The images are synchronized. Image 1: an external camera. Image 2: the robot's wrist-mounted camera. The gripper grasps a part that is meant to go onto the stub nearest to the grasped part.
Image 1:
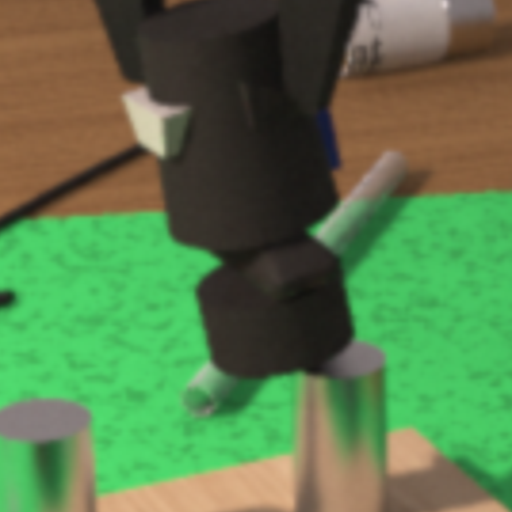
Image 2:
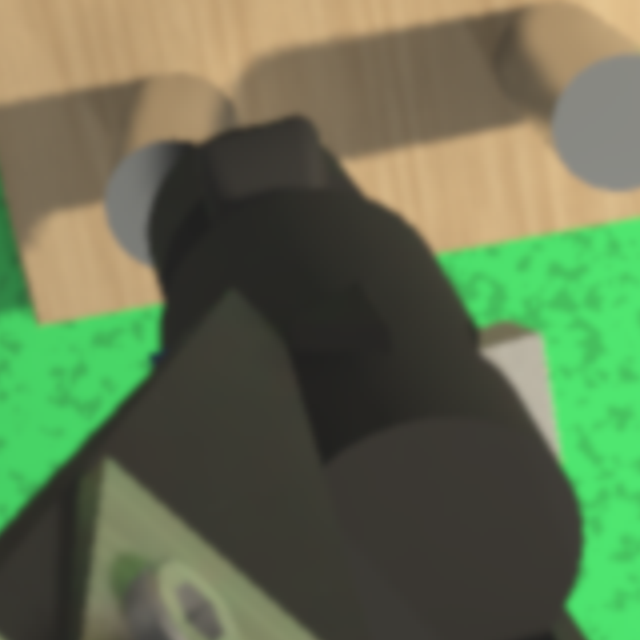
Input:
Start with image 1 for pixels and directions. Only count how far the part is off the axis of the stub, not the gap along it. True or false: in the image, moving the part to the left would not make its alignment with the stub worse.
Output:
False
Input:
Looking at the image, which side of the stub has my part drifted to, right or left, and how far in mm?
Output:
Left, 10.6 mm
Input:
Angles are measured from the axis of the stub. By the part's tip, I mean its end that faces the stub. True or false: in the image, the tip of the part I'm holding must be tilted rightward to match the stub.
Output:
False
